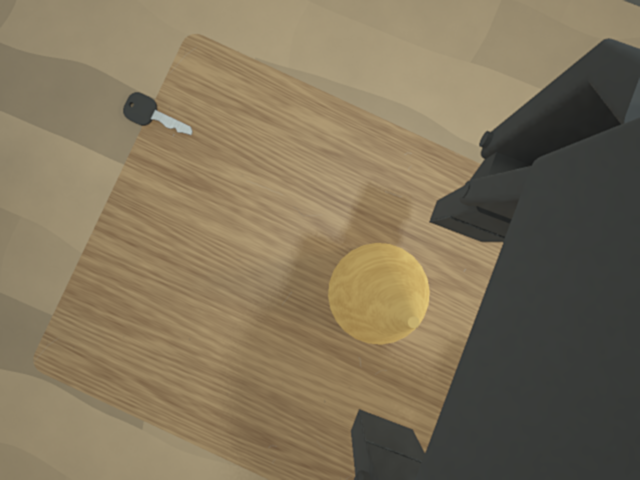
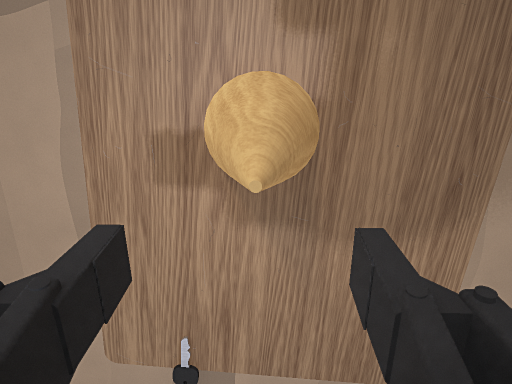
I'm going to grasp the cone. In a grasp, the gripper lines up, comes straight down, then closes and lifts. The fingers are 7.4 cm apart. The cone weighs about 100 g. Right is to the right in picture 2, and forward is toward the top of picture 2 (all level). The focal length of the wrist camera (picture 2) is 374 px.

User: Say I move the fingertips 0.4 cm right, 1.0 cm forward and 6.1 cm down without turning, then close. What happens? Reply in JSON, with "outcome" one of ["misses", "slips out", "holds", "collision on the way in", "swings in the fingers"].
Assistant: {"outcome": "holds"}
